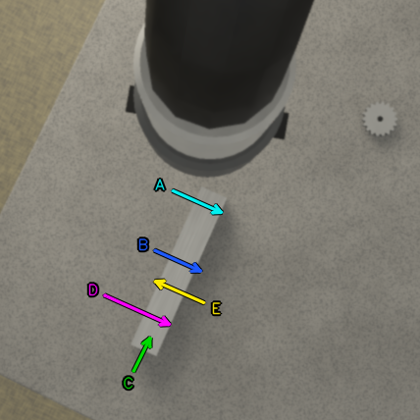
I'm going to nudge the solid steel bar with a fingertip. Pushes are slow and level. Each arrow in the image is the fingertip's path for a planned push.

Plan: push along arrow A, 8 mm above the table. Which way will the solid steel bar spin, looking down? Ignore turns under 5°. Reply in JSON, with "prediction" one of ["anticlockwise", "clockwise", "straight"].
{"prediction": "clockwise"}
